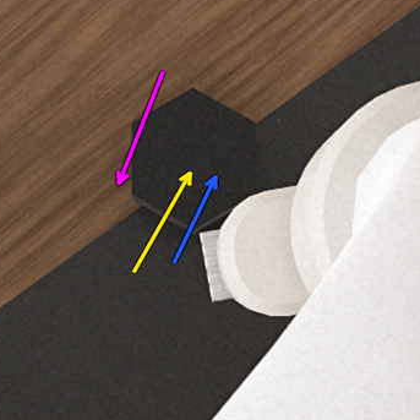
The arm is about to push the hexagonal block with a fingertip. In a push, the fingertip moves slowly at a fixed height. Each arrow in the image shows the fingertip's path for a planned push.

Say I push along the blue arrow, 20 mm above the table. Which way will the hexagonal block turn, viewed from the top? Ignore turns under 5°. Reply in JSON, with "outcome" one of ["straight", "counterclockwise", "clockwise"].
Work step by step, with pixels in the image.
The push goes from [174, 261] to [215, 177].
In the image, it goes mostly up.
The center of mass is at [192, 163].
The push's line passes right of the center of mass.
Pushing up, right of the center of mass, turns it counterclockwise.
Answer: {"outcome": "counterclockwise"}
